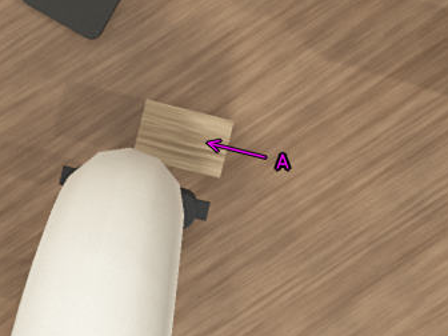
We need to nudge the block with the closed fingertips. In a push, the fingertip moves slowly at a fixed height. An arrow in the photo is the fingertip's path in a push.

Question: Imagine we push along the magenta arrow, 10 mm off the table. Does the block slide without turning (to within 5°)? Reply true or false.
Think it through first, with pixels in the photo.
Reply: The push goes from (265, 157) to (208, 143).
In the photo, it goes mostly left.
The center of mass is at (183, 138).
The push's line passes through the center of mass.
Pushing left, through the center of mass, slides it with almost no turn.
Answer: true
